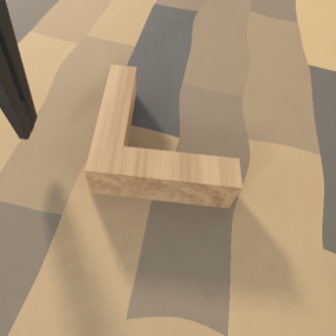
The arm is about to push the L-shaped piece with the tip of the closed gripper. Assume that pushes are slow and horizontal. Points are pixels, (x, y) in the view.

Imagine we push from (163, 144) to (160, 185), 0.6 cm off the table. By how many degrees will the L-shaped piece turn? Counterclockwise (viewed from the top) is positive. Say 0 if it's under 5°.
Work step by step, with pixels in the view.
In the view, it goes mostly down.
The center of mass is at (140, 146). Projected to the push's height, it's at (139, 152).
The push's line passes right of the center of mass.
Pushing down, right of the center of mass, turns it clockwise.
Answer: -13
